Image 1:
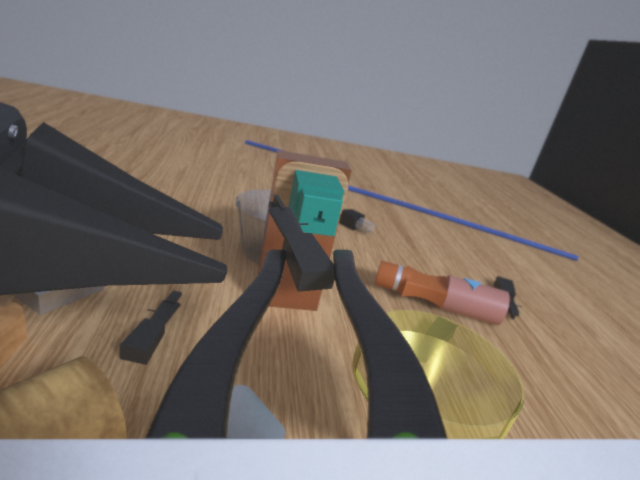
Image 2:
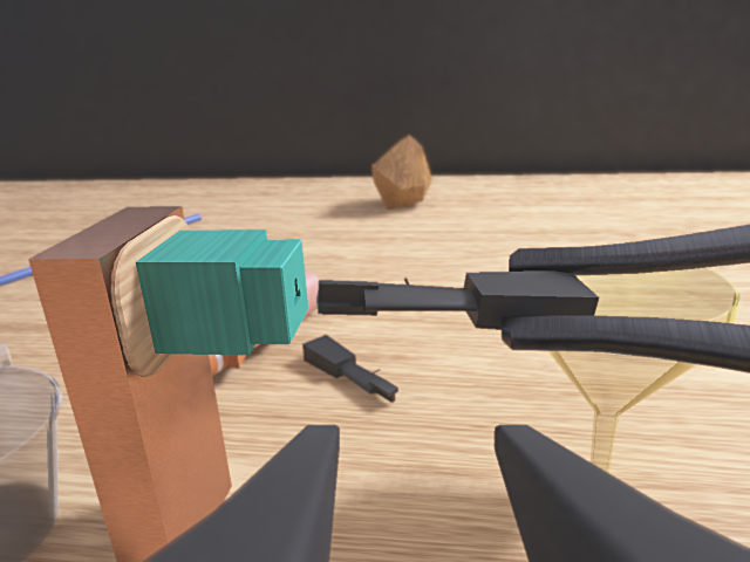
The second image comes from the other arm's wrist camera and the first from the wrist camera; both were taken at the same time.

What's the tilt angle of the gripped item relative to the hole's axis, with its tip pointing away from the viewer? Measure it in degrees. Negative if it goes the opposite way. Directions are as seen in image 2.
-17
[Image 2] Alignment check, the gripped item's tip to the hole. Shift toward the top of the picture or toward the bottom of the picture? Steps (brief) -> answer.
Tip at [317, 294], hole at [296, 290]
Gap along the axis ≈ 11.3 mm
Pushed straight in, it lands at [262, 294]
Its miss has a component of 4.6 px toward the bottom of the picture
Scale that way ≈ 4.47 px/mm
Offset = 4.6 / 4.47 = 1.0 mm
Final answer: Up
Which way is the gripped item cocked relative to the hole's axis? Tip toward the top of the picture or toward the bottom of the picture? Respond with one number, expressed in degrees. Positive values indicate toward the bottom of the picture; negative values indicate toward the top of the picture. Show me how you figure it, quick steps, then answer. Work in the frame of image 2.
Tip at [317, 294]
50 mm back along its center line: [552, 301]
If it were straight, that would be at [578, 296]
The difference has a component of 6.0 px toward the bottom of the picture
At about 4.99 px/mm, that's 6.0 / 4.99 = 1.2 mm
Its rear end leans asin(1.2 / 50) = 1° that way, so its tip points toward the top of the picture
Final answer: -1
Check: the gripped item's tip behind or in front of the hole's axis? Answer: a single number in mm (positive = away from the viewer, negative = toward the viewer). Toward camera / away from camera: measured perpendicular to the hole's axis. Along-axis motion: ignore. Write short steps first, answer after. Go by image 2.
Image 2: tip at [317, 294], hole at [296, 290]
Image 1: tip at [275, 199], hole at [319, 216]
Let g be the gap along the axis, d the offset away from image 2's camera, and s the offset downward in image 2
s ≈ 1.0 mm
In image 2 it looks 4.2 mm out along the axis: 0.97 g + 0.26 d = 4.2
In image 1 it looks -16.8 mm across the axis (right is positive): 0.61 d - 0.79 s = -16.8
Solving: g = 11.4 mm, d = -26.2 mm
Final answer: -26.2
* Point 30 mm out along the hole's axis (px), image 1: [328, 244]
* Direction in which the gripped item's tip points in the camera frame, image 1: [-0.35, -0.60, 0.72]
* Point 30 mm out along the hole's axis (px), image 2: [419, 290]
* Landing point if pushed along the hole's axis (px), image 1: [274, 191]
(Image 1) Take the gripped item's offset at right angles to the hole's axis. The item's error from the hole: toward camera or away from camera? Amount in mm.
Toward camera, 18.2 mm.
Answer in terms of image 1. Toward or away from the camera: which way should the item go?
Away from the camera
